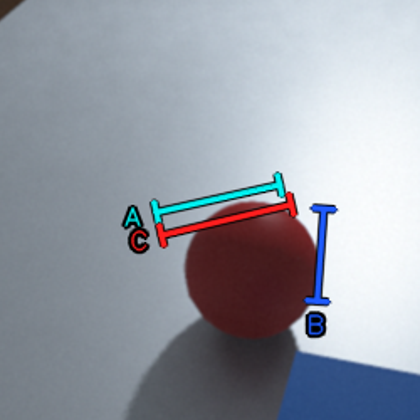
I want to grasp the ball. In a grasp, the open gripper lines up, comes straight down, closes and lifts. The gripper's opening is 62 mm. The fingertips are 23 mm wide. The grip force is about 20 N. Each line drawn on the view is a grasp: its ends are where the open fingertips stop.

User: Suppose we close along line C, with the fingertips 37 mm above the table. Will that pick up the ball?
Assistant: No
